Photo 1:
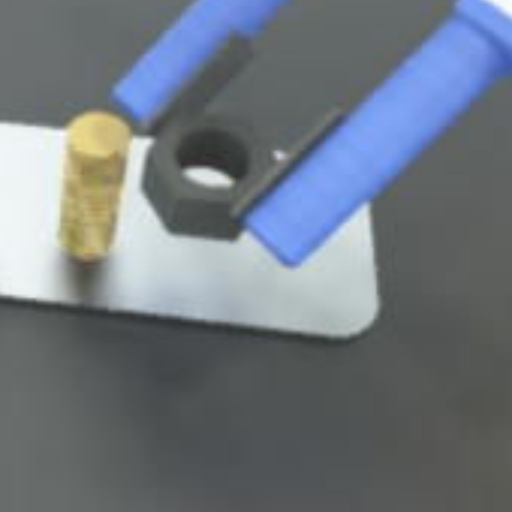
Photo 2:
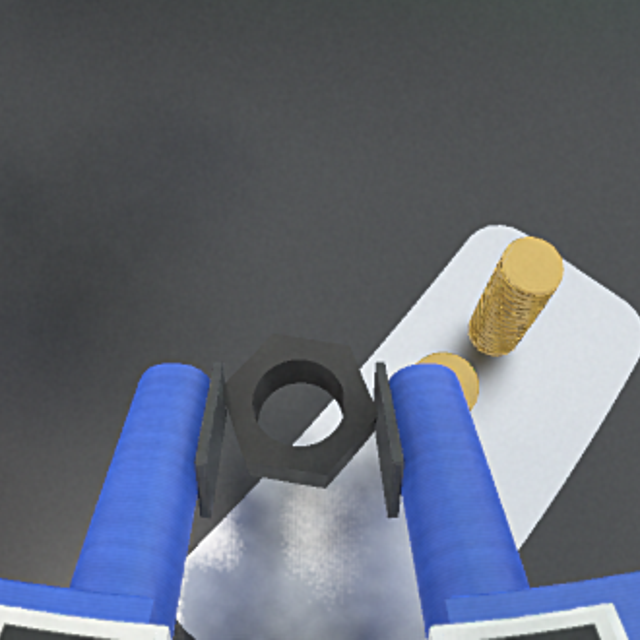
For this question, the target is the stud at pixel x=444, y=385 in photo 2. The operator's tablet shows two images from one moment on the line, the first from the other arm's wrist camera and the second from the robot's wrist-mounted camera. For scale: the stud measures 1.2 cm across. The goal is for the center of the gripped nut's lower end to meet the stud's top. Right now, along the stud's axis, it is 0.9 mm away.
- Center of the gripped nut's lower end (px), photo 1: (203, 196)
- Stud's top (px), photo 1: (99, 133)
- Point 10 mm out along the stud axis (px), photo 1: (104, 93)
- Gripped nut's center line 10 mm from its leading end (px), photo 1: (213, 157)
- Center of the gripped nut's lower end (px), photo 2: (300, 422)
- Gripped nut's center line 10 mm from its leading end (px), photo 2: (298, 402)
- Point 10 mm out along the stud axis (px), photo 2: (456, 363)
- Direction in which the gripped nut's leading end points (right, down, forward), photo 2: [0.02, 0.60, 0.80]
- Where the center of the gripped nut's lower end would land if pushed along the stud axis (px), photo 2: (300, 423)
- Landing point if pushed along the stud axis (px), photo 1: (202, 199)

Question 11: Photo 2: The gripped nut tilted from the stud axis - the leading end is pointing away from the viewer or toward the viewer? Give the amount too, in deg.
Toward, 1 degree

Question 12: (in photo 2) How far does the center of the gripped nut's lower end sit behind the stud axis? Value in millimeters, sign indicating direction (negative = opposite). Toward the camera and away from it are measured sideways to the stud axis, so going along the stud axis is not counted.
-12.9

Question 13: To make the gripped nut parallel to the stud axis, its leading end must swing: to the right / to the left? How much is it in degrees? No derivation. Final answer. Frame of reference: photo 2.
Left, 1 degree

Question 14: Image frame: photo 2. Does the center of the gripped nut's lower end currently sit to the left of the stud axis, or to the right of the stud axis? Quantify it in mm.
Left, 19.3 mm

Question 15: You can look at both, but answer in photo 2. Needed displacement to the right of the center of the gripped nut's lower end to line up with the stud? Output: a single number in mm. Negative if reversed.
19.3

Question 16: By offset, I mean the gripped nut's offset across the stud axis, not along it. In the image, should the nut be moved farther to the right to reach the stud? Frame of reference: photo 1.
No
